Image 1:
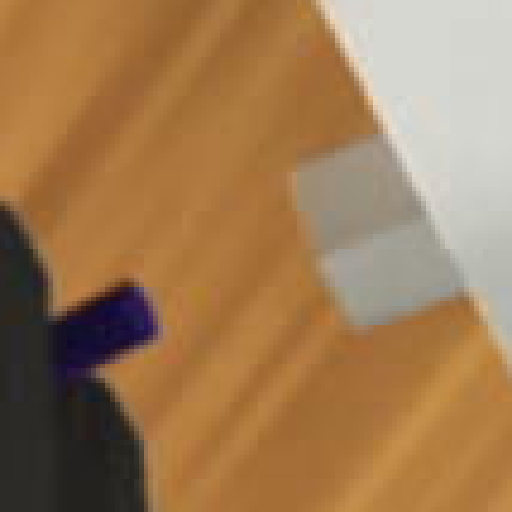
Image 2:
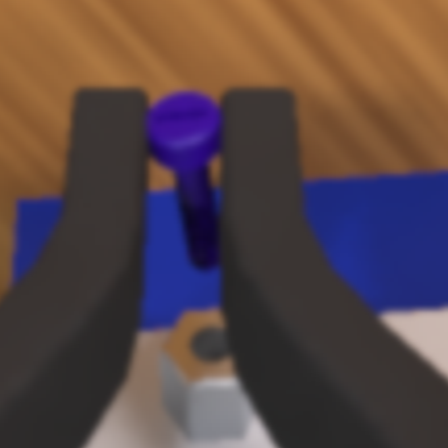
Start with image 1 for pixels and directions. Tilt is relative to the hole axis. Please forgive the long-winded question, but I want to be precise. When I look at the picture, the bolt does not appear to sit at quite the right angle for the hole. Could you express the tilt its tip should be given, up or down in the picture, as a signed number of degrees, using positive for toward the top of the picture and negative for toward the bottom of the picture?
-5°

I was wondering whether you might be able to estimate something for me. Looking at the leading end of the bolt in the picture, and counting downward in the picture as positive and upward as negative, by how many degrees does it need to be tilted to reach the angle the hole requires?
+5°

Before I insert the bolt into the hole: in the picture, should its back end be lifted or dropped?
Lifted
